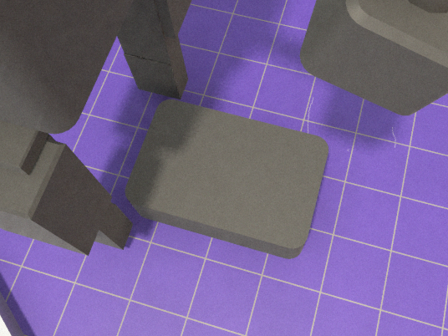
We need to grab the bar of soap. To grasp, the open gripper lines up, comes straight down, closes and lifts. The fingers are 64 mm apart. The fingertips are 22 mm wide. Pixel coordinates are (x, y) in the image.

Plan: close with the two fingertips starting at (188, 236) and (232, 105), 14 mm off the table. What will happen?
It's held firmly, and lifts cleanly.
